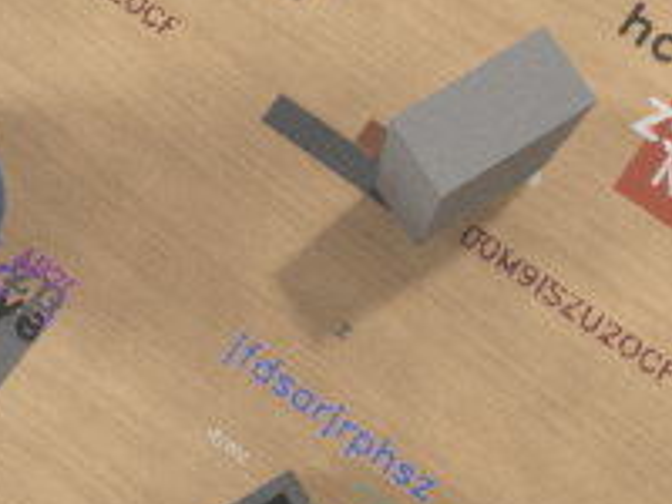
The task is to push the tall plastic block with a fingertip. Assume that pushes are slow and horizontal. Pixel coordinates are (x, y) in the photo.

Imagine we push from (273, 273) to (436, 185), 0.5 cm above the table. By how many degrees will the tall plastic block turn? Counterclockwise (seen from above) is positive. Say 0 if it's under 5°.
0
